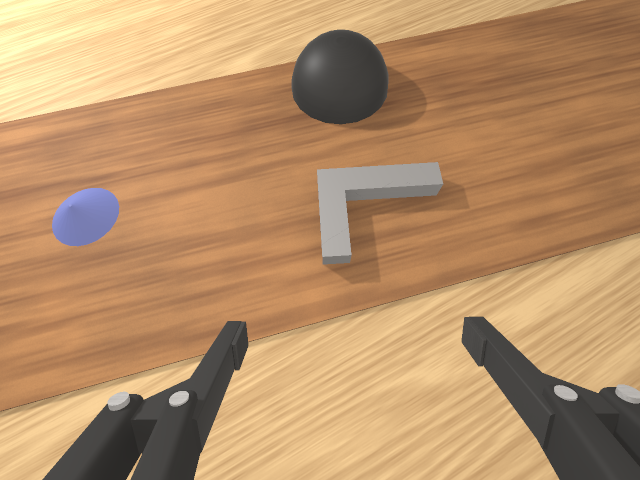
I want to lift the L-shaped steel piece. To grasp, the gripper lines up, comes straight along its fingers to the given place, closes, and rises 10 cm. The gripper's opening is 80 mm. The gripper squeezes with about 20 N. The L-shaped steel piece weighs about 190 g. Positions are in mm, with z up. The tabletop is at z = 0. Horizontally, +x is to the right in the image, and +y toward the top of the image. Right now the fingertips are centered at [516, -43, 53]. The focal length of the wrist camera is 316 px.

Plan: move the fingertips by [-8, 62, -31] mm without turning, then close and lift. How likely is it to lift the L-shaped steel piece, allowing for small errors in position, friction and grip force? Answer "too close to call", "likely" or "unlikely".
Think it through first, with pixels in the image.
Open fingertips: [256, 222] and [404, 219]
Their height above the table: 22 mm
Way in: clear.
Between the pads: nothing. They close 8 mm short of it.
Answer: unlikely

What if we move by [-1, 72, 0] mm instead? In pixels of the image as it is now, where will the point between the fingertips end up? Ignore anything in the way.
[345, 170]

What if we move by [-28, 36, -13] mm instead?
[288, 254]
